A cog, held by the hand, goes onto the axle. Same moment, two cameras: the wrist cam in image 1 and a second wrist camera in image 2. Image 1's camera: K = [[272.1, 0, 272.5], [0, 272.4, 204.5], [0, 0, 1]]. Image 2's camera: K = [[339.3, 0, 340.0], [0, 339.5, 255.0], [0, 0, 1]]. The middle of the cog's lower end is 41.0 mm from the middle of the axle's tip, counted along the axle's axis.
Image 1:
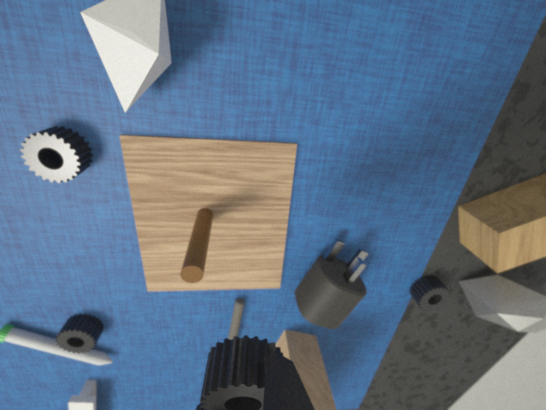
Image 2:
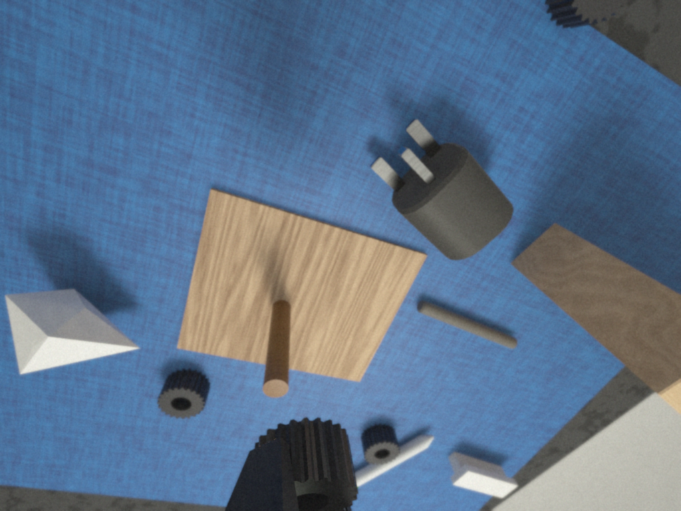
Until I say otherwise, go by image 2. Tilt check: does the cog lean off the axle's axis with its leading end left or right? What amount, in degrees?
left, 4°

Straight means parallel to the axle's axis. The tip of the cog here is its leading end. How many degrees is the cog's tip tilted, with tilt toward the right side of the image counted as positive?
-4°

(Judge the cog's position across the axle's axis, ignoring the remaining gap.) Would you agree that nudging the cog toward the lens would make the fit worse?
Yes

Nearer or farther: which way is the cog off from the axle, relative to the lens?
Nearer

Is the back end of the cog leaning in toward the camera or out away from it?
away

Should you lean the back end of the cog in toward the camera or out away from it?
toward

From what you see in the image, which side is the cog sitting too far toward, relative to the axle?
The right

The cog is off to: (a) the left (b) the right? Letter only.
b
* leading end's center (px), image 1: x=246, y=357
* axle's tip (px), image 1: x=191, y=274
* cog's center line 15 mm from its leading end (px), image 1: x=243, y=404
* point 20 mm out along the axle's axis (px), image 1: x=184, y=307
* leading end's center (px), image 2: x=302, y=444
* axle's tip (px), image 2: x=275, y=388
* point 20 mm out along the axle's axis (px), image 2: x=272, y=431
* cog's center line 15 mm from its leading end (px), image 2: x=306, y=502
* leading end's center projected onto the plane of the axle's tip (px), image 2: x=301, y=346
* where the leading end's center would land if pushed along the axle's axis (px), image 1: x=244, y=279
